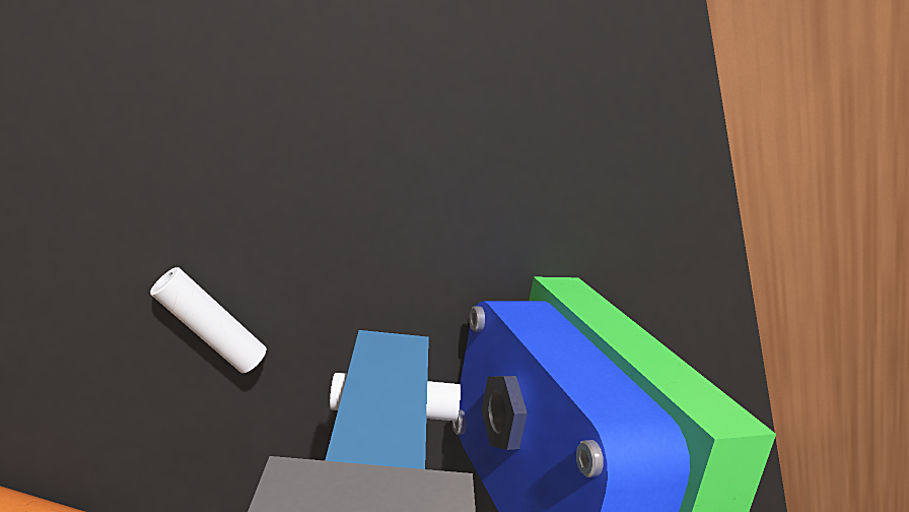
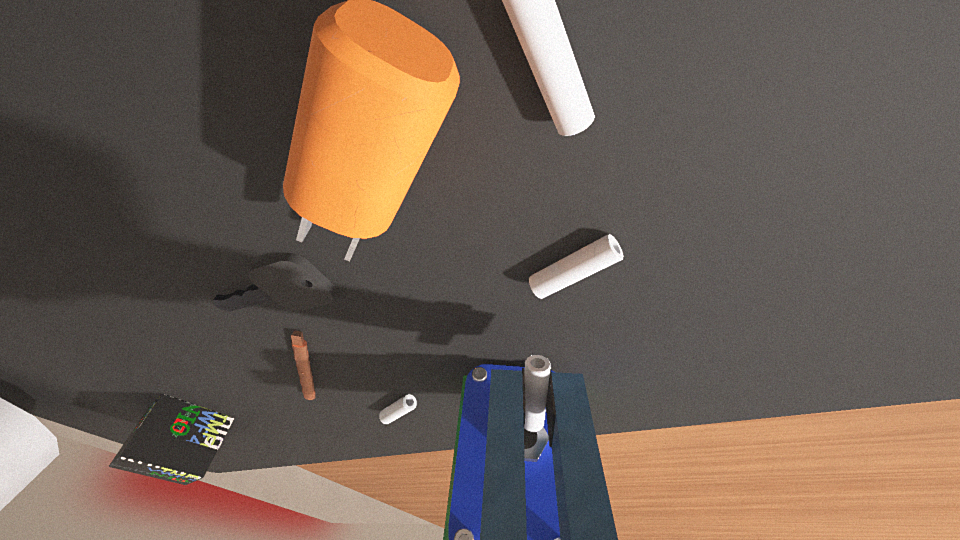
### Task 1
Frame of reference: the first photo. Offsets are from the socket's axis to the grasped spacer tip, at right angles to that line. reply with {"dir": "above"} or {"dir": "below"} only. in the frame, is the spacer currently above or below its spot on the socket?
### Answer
{"dir": "above"}
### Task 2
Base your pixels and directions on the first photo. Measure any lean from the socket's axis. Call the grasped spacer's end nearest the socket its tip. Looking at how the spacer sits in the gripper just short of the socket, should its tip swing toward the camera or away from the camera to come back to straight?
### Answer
Its tip should swing 16° away from the camera.
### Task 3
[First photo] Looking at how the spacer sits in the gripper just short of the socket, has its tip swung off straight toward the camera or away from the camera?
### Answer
Its tip has swung 16° toward the camera.
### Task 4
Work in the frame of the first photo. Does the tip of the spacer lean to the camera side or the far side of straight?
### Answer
It leans to the camera side, by 16°.
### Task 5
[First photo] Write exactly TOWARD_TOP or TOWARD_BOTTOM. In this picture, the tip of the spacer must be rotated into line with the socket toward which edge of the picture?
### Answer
TOWARD_TOP
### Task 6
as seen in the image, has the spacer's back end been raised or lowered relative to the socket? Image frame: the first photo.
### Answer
it's been raised.
